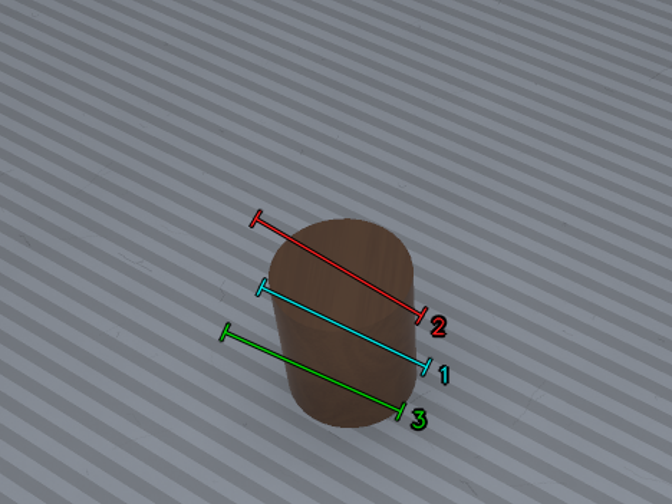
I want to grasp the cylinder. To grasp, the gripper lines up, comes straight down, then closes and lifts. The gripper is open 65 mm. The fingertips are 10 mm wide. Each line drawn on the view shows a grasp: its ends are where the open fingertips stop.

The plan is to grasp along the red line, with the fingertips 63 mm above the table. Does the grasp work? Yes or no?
No
